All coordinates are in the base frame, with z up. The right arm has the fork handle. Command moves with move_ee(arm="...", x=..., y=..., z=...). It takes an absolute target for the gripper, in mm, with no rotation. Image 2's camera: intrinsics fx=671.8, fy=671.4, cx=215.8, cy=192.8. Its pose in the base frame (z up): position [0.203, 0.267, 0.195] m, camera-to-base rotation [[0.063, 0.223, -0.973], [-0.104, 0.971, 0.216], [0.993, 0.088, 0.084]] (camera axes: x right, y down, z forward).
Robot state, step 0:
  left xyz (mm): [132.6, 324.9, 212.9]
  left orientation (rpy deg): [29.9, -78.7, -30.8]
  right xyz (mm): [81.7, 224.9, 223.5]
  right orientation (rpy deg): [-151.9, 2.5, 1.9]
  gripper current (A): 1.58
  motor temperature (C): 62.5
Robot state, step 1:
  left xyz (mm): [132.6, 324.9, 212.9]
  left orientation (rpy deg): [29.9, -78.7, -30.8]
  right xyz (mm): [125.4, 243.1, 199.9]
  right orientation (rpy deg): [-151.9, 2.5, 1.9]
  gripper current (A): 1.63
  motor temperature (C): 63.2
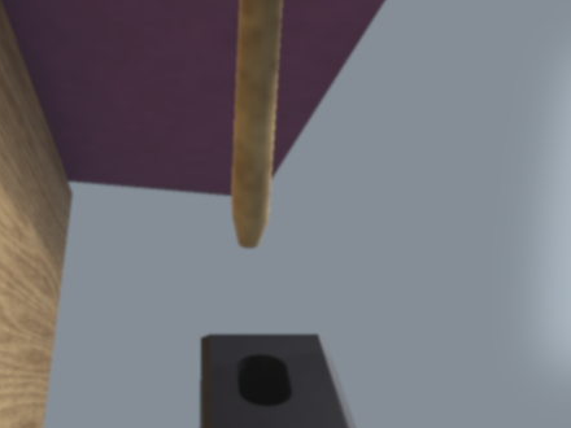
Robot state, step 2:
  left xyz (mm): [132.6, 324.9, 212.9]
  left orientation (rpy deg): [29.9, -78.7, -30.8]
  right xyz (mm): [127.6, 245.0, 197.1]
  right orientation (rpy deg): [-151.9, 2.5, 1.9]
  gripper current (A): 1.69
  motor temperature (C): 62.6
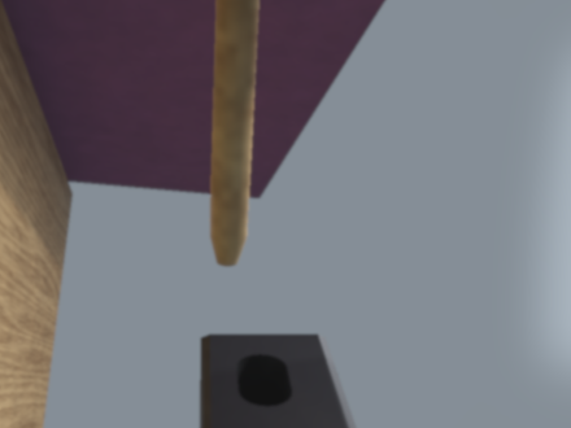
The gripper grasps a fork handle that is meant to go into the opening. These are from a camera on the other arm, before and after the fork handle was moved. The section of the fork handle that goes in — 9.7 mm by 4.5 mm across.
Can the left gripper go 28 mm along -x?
move_ee(arm="left", x=104.6, y=324.9, z=212.9)
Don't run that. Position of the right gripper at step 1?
[125.4, 243.1, 199.9]
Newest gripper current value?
1.69 A
